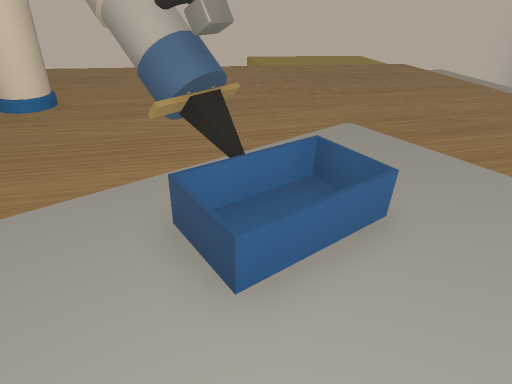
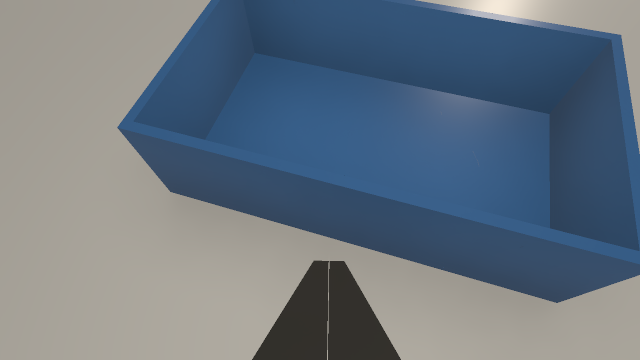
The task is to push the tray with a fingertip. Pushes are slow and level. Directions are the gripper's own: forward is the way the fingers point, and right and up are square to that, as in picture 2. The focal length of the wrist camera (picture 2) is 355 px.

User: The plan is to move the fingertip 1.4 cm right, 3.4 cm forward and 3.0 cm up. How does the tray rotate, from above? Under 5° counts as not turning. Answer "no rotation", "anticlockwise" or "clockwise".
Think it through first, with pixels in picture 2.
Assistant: The push goes from (328, 268) to (365, 154).
In picture 2, it goes mostly up.
The center of mass is at (376, 129). Projected to the push's height, it's at (380, 110).
The push's line passes through the center of mass.
Pushing up, through the center of mass, slides it with almost no turn.
Answer: no rotation
